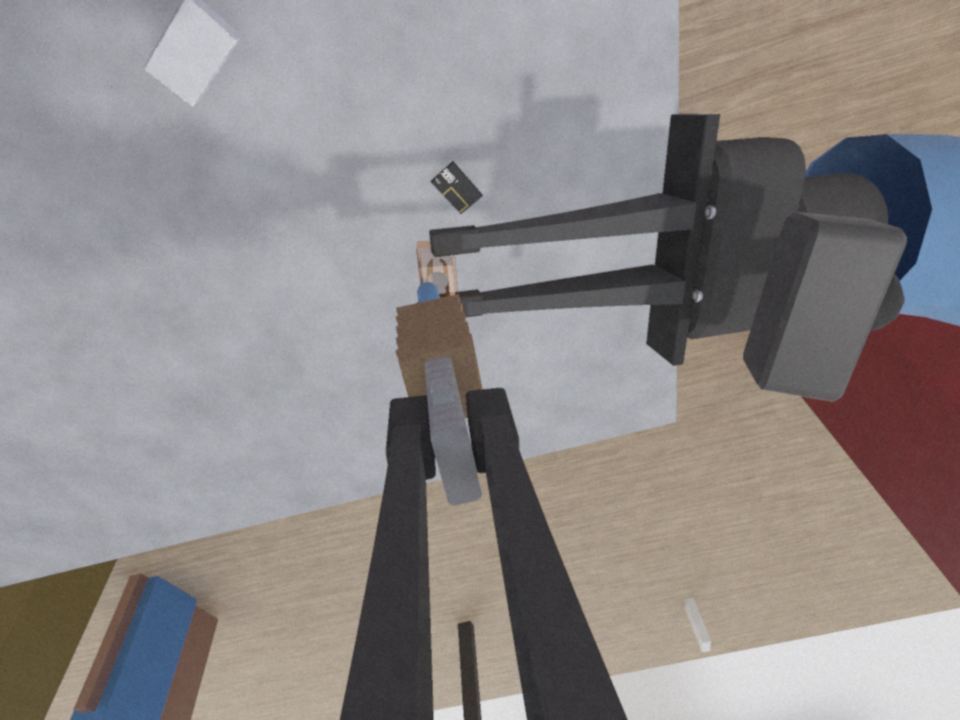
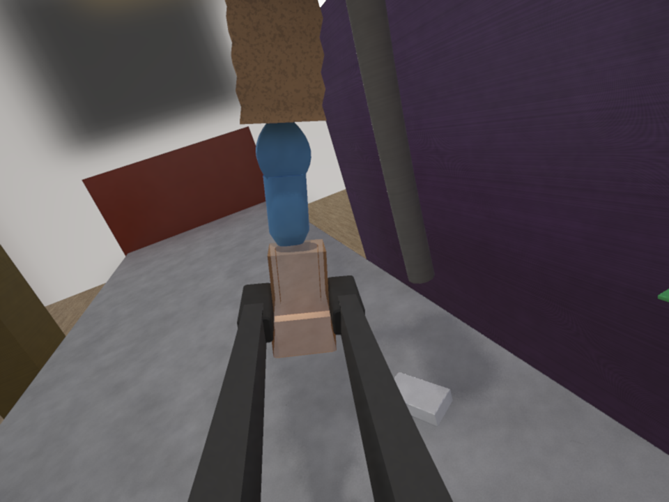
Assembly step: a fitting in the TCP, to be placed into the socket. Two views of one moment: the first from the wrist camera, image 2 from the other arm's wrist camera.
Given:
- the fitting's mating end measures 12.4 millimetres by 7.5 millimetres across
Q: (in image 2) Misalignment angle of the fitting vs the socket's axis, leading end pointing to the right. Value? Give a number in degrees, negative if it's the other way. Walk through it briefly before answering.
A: Leading end at (290, 242)
50 mm back along its center line: (275, 62)
If it were straight, that would be at (274, 63)
The difference has a component of 0.8 px to the right
At about 3.87 px/mm, that's 0.8 / 3.87 = 0.2 mm
Its rear end leans asin(0.2 / 50) = 0° that way
Answer: 0

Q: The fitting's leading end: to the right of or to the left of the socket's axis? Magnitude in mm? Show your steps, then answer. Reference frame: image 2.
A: Leading end at (290, 242), socket at (296, 247)
Gap along the axis ≈ 0.3 mm
Pushed straight in, it lands at (290, 243)
Its miss has a component of 5.6 px to the left
Scale that way ≈ 3.26 px/mm
Offset = 5.6 / 3.26 = 1.7 mm
Answer: left, 1.7 mm

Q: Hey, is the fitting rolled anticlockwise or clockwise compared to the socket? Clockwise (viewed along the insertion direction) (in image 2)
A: anticlockwise

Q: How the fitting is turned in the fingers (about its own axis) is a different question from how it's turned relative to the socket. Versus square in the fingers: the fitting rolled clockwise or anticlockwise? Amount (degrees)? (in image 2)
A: anticlockwise, 7 deg

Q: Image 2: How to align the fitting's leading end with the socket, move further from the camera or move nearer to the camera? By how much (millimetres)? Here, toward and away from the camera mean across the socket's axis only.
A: nearer, 3.8 mm

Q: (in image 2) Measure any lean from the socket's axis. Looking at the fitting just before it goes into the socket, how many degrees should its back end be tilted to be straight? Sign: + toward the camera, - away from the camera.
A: -4°

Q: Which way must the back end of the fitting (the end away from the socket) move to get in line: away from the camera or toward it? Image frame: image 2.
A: Away from the camera
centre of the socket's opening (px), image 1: (438, 289)
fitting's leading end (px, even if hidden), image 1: (428, 294)
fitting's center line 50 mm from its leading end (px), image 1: (438, 354)
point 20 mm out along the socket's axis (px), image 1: (438, 309)
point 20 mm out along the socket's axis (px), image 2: (291, 180)
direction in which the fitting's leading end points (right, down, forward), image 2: [0.03, 0.92, 0.40]
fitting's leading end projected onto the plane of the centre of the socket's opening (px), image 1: (428, 294)

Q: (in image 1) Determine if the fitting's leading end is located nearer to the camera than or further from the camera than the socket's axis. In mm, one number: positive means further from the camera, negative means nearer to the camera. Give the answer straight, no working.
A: 2.1

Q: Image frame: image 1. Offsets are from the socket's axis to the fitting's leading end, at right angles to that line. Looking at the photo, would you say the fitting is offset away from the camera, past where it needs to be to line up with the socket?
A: Yes

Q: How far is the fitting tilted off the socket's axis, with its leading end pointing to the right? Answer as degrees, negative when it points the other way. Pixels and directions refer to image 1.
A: -3

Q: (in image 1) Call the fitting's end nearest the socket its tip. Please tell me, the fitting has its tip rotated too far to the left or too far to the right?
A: Too far to the left.
